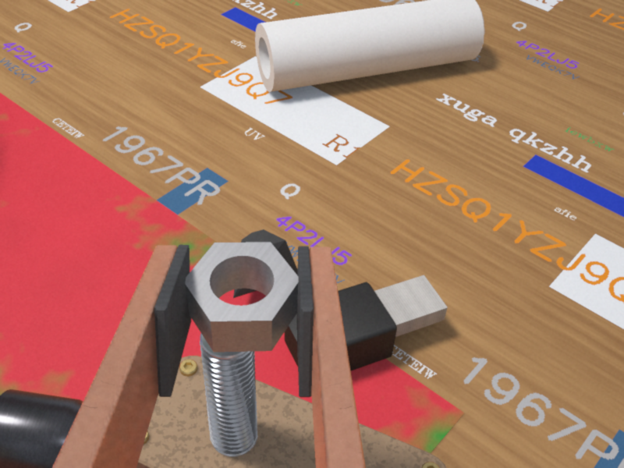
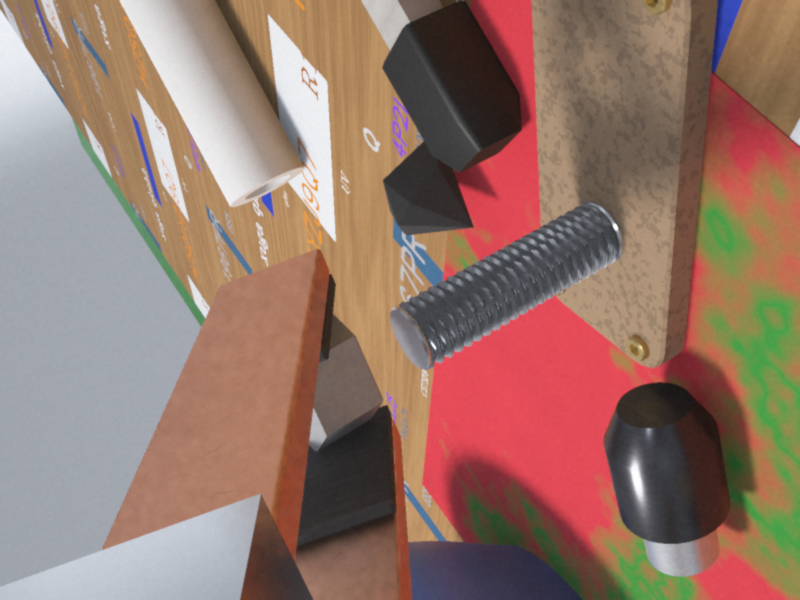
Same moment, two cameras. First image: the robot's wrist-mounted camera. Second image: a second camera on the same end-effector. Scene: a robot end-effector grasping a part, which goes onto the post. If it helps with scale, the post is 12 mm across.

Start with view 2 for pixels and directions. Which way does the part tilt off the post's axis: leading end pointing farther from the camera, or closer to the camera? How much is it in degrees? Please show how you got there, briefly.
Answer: If it were straight, the part would be seen about 76° from end-on
It's seen about 73° from end-on
Its back end leans 76 - 73 = 3° closer to the camera, so its leading end points farther from the camera
Answer: 3° farther

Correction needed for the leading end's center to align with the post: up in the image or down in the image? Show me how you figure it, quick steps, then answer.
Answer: Leading end at (343, 358), post at (408, 339)
Gap along the axis ≈ 12.2 mm
Pushed straight on, it lands at (409, 322)
Its miss has a component of 15.1 px up in the image
Scale that way ≈ 6.24 px/mm
Offset = 15.1 / 6.24 = 2.4 mm
Answer: Down

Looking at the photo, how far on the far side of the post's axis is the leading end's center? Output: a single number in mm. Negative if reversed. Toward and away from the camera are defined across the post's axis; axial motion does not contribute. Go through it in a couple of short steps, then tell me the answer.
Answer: View 2: leading end at (343, 358), post at (408, 339)
View 1: leading end at (243, 312), post at (227, 335)
Let g be the gap along the axis, d the offset away from view 2's camera, and s the offset downward in view 2
s ≈ -2.4 mm
In view 2 it looks 10.1 mm out along the axis: 0.95 g + 0.31 d = 10.1
In view 1 it looks 4.4 mm out along the axis: 0.62 g + 0.76 d - 0.2 s = 4.4
Solving: g = 12.2 mm, d = -4.8 mm
Answer: -4.8
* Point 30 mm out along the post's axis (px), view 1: (220, 236)
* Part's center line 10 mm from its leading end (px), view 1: (242, 280)
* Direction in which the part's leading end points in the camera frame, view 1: [-0.04, 0.67, 0.74]
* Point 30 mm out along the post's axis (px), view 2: (245, 431)
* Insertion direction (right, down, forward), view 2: [0.83, -0.46, 0.33]
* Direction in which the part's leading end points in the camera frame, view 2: [0.81, -0.46, 0.37]
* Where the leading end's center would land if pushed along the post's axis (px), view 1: (245, 349)
